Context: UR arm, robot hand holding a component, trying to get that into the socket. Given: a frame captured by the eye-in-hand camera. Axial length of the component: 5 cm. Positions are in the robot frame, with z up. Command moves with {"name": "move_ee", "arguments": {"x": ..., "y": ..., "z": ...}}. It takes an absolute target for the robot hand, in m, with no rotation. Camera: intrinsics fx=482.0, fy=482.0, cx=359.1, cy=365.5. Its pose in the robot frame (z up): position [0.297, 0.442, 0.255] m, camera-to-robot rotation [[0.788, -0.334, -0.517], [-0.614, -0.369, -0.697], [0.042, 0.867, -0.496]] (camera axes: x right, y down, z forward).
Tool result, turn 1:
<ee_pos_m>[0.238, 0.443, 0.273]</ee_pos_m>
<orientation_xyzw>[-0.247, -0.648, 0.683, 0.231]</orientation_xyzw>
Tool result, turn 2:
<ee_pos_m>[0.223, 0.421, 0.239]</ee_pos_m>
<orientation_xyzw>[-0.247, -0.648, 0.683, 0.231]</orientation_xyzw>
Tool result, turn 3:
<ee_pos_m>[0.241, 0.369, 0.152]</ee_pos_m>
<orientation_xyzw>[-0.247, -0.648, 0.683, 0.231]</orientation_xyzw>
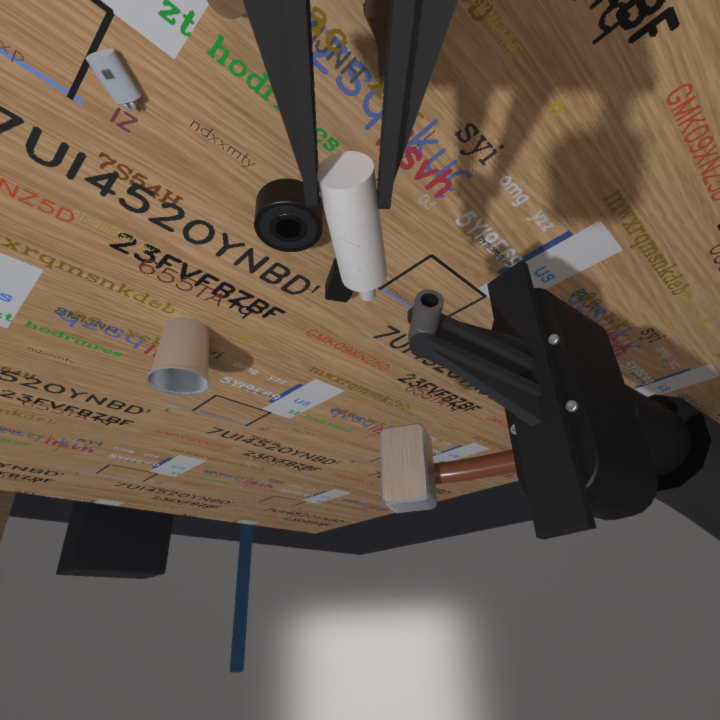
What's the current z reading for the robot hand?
0.152
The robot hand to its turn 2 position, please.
{"name": "move_ee", "arguments": {"x": 0.223, "y": 0.421, "z": 0.239}}
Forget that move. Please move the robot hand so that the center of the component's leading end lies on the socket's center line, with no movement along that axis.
{"name": "move_ee", "arguments": {"x": 0.258, "y": 0.355, "z": 0.151}}
